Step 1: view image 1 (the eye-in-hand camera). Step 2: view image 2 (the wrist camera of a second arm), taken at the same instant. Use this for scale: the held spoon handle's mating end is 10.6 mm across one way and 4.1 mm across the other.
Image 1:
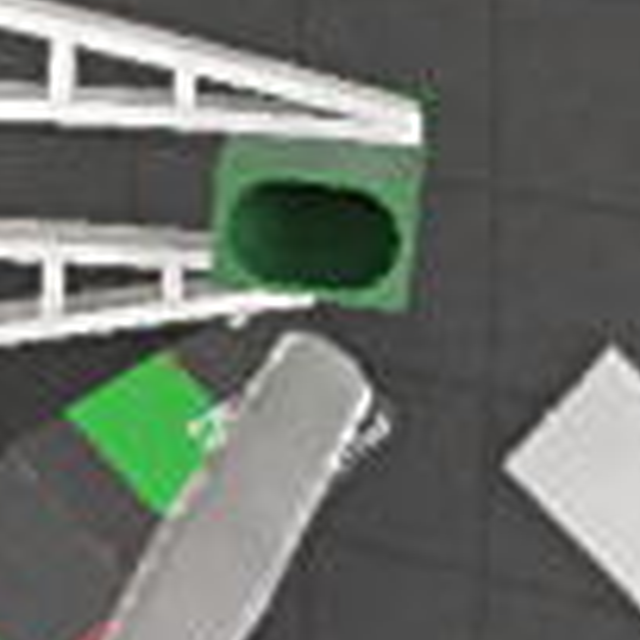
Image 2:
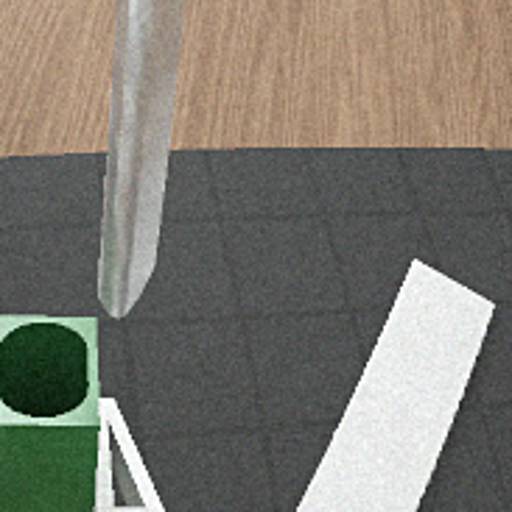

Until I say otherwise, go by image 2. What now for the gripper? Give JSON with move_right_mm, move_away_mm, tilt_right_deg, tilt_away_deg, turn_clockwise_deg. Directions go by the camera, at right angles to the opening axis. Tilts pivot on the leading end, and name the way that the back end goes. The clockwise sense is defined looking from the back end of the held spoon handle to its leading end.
{"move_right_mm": -9.9, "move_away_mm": -4.1, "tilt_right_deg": -1, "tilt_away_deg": 7, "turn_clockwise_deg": -29}
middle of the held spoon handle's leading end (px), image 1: (331, 358)
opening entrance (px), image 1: (312, 235)
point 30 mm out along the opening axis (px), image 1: (282, 340)
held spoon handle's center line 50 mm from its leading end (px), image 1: (204, 580)
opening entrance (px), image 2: (42, 367)
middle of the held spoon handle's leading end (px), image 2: (124, 301)
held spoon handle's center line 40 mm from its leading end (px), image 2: (151, 11)
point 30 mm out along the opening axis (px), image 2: (44, 160)
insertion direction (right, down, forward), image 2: [0.00, 0.76, 0.65]
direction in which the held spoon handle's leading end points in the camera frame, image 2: [0.00, 0.67, 0.74]
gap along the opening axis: 8.1 mm
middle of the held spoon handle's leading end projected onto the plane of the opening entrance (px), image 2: (120, 349)
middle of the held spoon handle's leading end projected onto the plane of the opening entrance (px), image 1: (337, 330)
